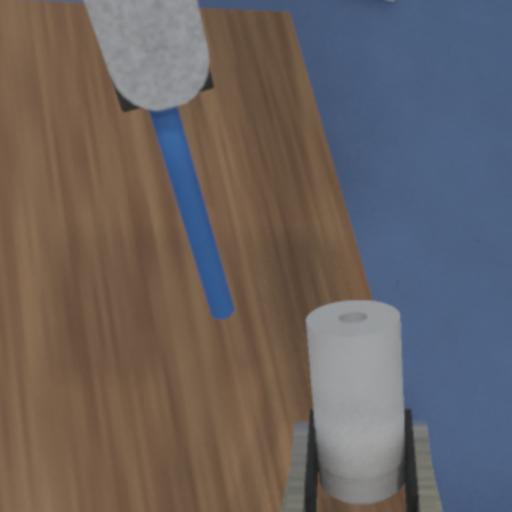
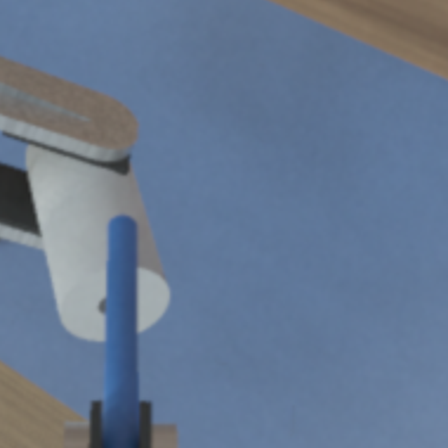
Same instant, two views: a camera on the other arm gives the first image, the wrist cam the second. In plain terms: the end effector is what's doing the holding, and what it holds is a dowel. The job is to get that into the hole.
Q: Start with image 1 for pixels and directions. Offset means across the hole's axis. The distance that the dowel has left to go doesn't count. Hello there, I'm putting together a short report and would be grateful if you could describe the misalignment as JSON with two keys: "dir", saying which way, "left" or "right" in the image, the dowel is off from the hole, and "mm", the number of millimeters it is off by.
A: {"dir": "left", "mm": 22}

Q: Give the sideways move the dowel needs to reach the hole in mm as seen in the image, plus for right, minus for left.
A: +22 mm

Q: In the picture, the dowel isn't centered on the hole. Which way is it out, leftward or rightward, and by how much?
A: Leftward, 22 mm

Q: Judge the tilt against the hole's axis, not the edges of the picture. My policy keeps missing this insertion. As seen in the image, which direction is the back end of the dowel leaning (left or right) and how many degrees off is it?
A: Left, 6 degrees

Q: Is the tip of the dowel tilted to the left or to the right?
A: The tip is tilted to the right.

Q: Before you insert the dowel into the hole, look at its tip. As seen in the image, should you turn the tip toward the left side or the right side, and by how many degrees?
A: The left side, 6 degrees

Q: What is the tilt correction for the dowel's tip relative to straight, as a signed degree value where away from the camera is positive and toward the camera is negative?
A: -14°

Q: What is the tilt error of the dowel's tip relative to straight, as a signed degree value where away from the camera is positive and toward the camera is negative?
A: +14°

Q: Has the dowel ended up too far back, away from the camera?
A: No

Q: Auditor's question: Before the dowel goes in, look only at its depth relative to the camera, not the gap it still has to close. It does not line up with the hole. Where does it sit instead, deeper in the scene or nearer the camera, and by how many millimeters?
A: Nearer the camera, 5 mm

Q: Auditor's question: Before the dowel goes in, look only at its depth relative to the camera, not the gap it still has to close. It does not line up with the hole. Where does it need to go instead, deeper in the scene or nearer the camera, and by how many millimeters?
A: Deeper in the scene, 5 mm
